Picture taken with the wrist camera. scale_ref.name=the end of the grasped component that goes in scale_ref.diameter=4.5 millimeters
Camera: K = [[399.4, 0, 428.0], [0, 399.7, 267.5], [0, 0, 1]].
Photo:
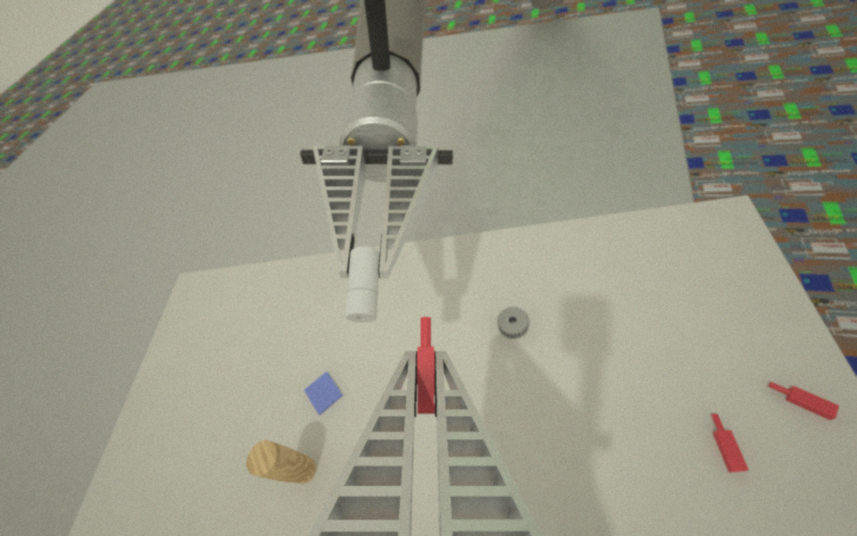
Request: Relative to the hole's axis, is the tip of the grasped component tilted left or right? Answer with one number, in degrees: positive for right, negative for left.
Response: -1
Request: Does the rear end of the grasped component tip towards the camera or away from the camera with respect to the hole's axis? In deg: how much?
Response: 13° away
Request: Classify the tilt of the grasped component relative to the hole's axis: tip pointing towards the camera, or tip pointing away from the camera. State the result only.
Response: Towards
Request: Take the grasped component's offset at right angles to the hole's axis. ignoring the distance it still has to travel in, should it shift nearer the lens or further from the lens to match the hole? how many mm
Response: further from the lens, 42.6 mm
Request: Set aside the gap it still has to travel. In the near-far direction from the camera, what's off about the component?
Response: It's too near the camera.
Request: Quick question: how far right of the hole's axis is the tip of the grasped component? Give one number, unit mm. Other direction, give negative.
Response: 30.0
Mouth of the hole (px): (360, 318)
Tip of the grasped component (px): (425, 317)
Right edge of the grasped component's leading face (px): (430, 317)
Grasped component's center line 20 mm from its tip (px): (425, 366)
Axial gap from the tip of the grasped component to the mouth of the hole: 11.8 mm
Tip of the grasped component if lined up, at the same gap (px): (359, 340)
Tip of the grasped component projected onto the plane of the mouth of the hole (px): (425, 291)
